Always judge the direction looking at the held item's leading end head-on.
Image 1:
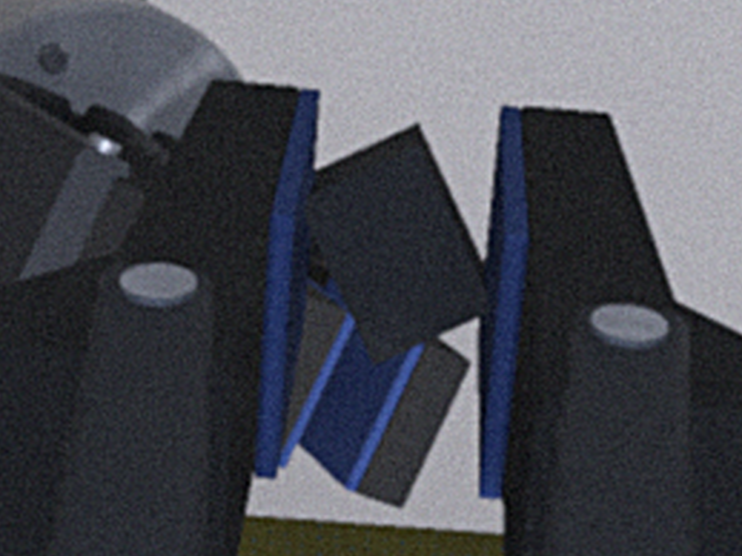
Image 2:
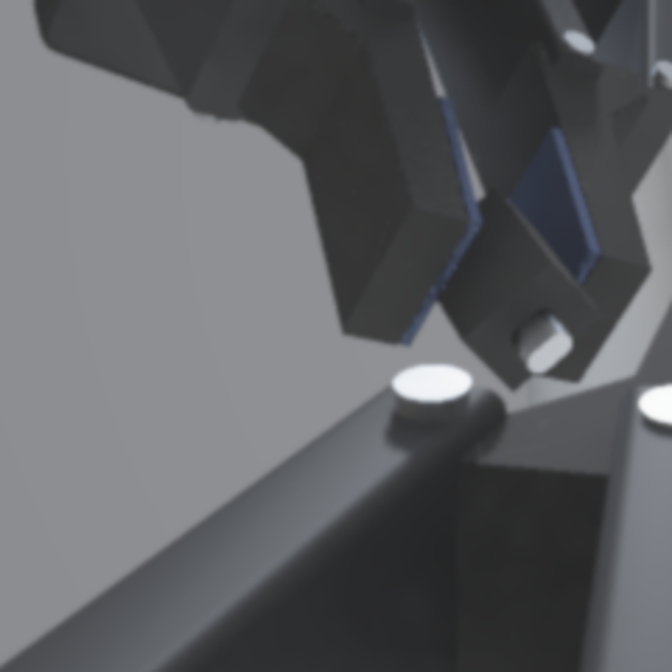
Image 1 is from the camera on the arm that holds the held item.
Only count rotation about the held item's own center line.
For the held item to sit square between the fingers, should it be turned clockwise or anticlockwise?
anticlockwise
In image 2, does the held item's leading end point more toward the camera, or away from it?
toward
